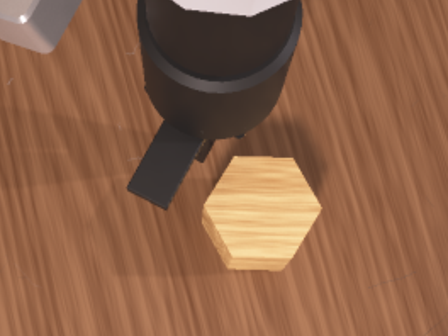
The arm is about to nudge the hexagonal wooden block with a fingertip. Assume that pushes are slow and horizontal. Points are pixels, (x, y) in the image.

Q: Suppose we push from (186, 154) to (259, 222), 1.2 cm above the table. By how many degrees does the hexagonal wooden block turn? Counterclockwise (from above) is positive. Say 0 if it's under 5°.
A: 0
